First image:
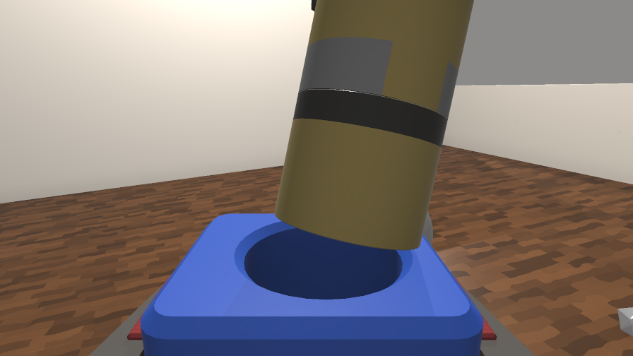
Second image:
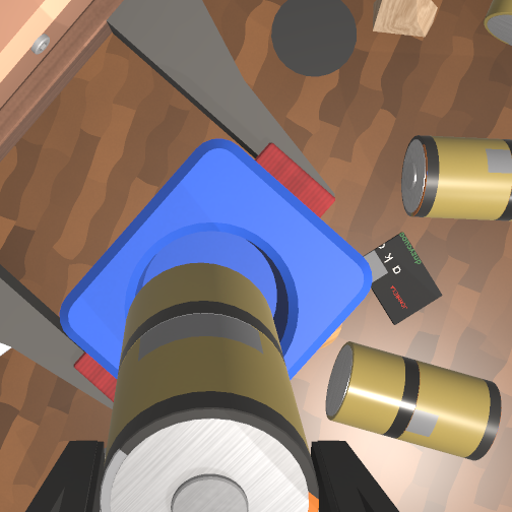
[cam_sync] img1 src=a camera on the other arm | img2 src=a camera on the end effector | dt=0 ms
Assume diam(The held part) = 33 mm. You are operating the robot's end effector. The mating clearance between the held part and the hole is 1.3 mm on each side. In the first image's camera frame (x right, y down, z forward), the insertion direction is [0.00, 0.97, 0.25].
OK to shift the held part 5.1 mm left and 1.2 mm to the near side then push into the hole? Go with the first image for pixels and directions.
Not yet. Tilt the held part's rear end 11° left and 13° to the near side, pivoting on its tip. Then make that move, and guide it straight in.

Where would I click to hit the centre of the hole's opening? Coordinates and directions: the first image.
[322, 248]

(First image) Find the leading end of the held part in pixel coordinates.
[345, 228]

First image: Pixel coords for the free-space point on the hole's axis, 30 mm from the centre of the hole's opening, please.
[323, 115]

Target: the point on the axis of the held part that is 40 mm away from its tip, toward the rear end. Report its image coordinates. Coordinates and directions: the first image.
[382, 53]

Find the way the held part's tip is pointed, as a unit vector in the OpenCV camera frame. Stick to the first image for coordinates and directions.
[-0.20, 0.98, 0.04]

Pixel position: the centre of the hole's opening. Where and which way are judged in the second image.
[211, 309]

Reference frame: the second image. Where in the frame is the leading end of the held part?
[199, 331]

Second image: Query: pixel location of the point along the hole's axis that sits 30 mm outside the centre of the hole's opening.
[214, 328]

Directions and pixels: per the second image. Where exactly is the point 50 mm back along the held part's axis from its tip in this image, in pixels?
[207, 462]

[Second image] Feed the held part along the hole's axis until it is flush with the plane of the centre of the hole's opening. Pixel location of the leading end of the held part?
[199, 328]

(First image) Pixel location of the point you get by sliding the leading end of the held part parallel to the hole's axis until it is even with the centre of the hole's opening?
[344, 246]

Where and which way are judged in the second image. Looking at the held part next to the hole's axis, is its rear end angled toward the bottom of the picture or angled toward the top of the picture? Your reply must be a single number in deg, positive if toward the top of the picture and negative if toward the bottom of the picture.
-17

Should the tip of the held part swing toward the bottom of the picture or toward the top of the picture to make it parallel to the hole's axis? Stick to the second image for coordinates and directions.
down
